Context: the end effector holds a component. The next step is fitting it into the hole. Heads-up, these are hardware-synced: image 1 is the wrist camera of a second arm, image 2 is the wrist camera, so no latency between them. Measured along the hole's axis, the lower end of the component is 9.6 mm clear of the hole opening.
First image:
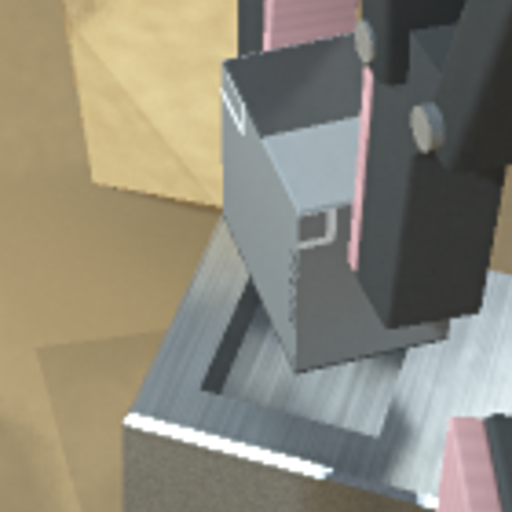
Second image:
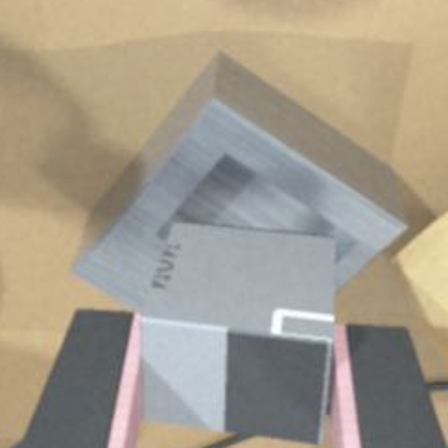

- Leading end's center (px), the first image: (331, 277)
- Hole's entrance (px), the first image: (318, 332)
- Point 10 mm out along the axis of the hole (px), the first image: (323, 273)
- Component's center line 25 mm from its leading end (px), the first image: (336, 134)
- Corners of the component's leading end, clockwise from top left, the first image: (222, 218), (364, 186), (447, 341), (294, 377)
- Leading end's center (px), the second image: (251, 274)
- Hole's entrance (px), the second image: (255, 238)
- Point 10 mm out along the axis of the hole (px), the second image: (255, 272)
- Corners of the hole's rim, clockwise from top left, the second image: (225, 152), (360, 241), (283, 315), (154, 235)
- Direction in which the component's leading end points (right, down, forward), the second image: [0.19, -0.42, 0.89]
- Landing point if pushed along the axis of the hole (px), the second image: (252, 241)
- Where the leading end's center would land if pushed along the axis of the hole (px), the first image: (326, 334)
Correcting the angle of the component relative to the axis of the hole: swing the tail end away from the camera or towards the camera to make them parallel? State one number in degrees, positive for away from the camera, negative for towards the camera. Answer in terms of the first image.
+6
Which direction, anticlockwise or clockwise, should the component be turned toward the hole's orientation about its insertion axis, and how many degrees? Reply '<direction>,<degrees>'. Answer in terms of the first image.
clockwise,35
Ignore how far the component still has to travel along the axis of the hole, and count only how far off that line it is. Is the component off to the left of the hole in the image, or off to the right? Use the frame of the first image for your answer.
It's off to the right.
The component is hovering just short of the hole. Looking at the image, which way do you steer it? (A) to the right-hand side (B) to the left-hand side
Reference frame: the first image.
B
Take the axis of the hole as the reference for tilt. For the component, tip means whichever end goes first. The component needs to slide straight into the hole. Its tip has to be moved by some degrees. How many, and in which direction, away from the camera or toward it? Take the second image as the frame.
4 degrees, toward the camera.
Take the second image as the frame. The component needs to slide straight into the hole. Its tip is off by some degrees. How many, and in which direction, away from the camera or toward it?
4 degrees, away from the camera.
